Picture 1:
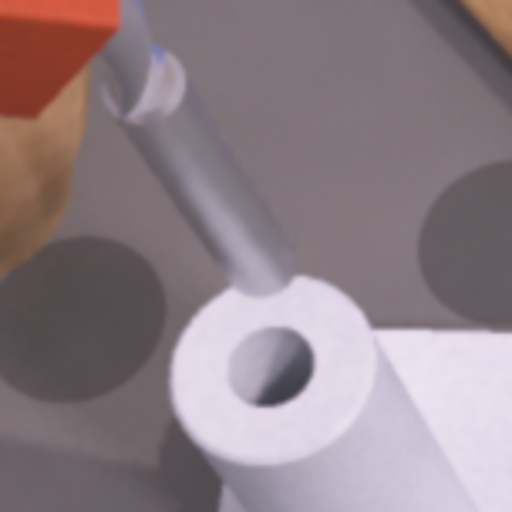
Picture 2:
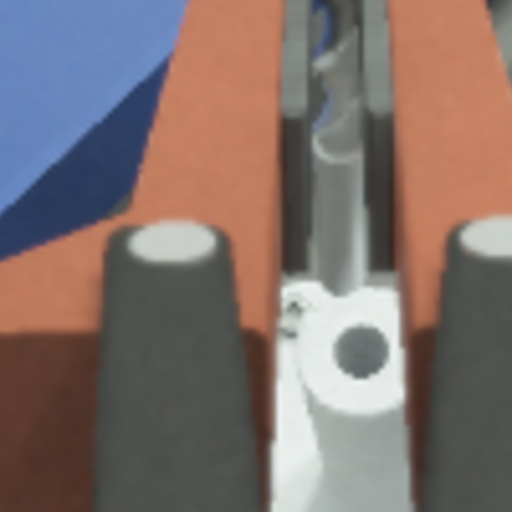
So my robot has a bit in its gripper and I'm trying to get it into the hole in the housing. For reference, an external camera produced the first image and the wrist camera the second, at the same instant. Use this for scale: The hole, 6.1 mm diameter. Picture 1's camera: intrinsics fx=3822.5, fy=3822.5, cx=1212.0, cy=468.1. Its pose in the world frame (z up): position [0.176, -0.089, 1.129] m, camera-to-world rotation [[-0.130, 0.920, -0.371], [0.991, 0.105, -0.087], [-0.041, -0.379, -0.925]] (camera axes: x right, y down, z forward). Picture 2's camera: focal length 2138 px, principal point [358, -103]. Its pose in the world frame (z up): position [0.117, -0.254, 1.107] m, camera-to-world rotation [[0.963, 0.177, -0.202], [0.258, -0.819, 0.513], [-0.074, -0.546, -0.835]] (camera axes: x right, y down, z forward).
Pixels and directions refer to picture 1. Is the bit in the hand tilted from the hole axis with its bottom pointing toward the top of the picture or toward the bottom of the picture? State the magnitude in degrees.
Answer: 4° up

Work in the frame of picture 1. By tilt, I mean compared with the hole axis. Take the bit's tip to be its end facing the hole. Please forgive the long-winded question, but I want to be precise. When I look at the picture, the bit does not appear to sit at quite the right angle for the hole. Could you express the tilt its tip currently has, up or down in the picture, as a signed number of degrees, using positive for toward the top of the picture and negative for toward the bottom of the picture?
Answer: +4°

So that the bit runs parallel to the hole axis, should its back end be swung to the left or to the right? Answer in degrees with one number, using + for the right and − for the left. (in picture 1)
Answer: -2

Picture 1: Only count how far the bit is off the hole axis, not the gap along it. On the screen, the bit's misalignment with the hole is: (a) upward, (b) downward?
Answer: (a) upward

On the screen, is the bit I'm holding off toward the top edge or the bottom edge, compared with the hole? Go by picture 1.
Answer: top
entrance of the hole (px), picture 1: [271, 366]
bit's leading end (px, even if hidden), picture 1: [263, 265]
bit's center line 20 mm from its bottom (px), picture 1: [184, 146]
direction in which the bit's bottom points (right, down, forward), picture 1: [0.01, 0.31, 0.95]
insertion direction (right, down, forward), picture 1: [0.04, 0.38, 0.92]
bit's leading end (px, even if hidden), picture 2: [341, 276]
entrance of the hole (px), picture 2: [361, 351]
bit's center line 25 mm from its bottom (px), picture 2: [339, 161]
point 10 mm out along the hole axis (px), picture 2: [354, 315]
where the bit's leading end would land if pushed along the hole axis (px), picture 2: [350, 324]
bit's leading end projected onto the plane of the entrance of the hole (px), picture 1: [314, 345]

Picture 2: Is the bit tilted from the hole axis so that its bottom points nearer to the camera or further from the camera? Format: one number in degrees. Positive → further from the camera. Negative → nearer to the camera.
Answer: -1

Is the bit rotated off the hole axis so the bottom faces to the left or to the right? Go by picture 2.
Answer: left
